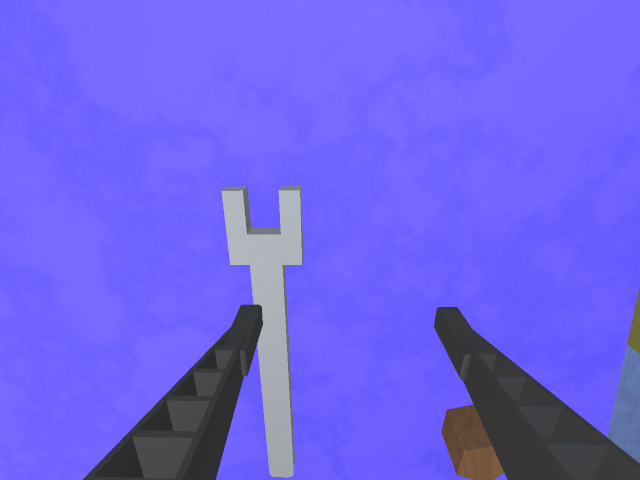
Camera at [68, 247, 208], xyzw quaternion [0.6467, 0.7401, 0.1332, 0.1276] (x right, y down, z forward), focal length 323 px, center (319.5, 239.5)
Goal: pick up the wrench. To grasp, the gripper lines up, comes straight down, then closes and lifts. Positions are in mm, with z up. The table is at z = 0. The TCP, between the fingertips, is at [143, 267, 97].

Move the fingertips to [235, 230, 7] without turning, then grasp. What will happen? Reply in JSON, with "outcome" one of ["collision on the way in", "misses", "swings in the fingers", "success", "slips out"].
{"outcome": "success"}

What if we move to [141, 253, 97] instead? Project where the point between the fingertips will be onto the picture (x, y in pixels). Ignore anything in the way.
[315, 307]

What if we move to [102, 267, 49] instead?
[355, 191]

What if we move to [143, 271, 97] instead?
[358, 317]

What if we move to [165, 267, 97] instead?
[339, 360]

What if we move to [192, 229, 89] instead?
[252, 384]

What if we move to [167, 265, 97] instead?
[334, 362]

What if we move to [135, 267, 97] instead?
[351, 300]
